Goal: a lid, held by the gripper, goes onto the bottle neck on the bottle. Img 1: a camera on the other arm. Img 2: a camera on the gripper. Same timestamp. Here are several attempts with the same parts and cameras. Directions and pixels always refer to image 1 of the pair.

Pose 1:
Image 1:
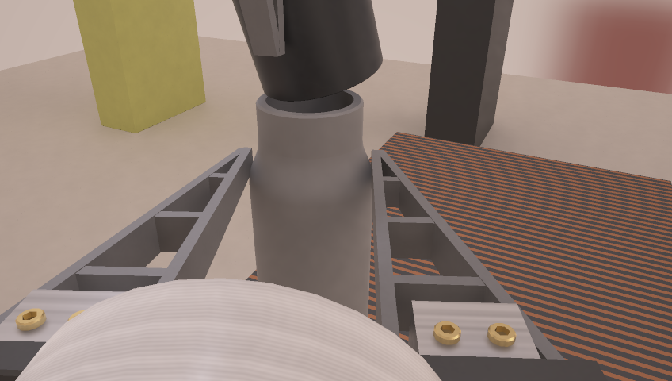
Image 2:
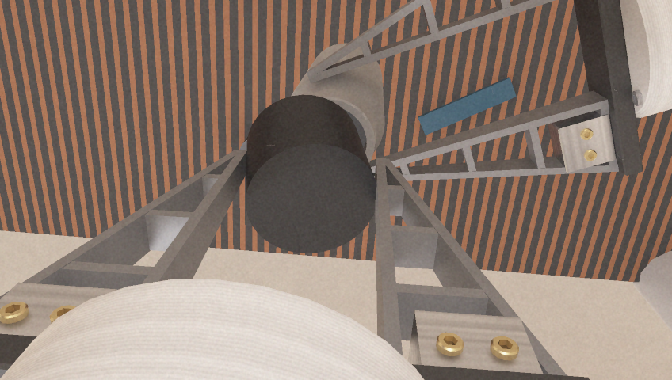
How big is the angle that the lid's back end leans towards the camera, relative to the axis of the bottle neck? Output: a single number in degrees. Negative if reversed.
7
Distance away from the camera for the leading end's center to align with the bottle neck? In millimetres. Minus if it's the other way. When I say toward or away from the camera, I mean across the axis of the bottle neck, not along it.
-7
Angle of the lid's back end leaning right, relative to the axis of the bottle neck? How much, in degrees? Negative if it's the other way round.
-14
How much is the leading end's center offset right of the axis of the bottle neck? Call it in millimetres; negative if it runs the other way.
4
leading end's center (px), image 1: (322, 72)
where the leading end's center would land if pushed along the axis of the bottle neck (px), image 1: (322, 92)
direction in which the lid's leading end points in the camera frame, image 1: [0.24, 0.80, 0.55]

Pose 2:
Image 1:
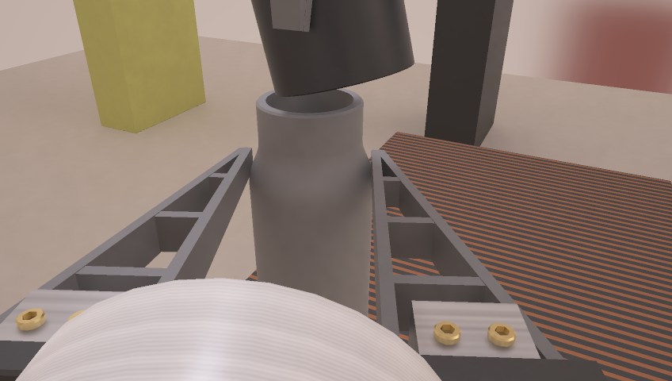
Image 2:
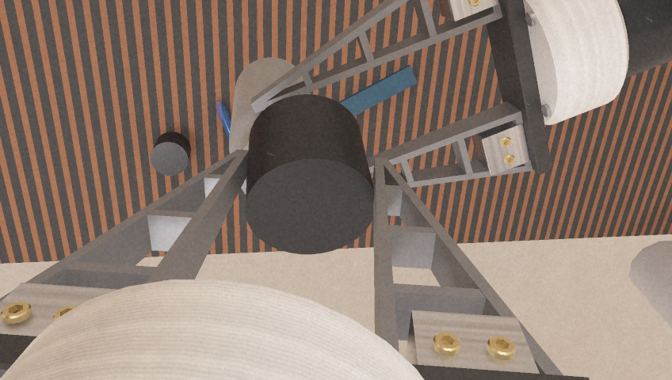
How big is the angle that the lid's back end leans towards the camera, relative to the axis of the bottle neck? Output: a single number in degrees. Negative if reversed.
-9
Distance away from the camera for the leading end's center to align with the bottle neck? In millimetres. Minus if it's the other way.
13
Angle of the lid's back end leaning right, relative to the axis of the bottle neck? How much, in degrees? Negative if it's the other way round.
-13
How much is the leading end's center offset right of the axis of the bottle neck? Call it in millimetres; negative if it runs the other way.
9
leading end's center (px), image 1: (344, 78)
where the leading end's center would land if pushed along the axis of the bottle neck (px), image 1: (344, 113)
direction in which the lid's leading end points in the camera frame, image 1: [0.22, 0.92, 0.31]

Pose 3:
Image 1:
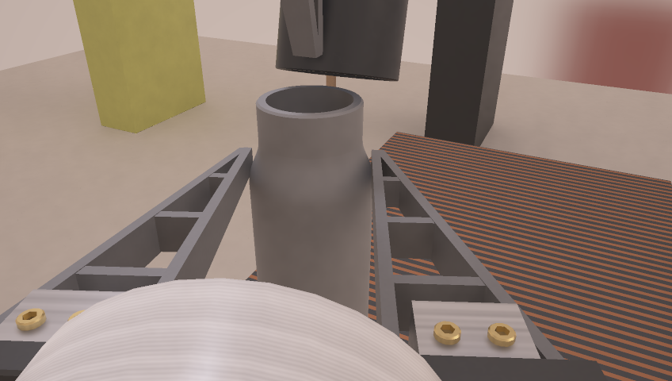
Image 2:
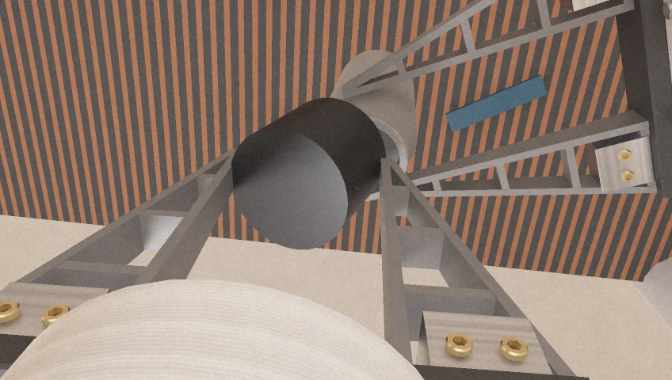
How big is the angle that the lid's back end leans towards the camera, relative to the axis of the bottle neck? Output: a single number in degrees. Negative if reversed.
-15
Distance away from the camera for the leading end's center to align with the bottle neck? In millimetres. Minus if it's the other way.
-6
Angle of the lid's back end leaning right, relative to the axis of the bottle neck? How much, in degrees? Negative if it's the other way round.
6
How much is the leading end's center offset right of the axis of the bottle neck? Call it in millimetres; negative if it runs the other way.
8
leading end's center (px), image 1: (337, 75)
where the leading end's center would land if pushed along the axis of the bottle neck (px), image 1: (337, 92)
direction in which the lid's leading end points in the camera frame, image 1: [-0.10, 0.98, 0.20]
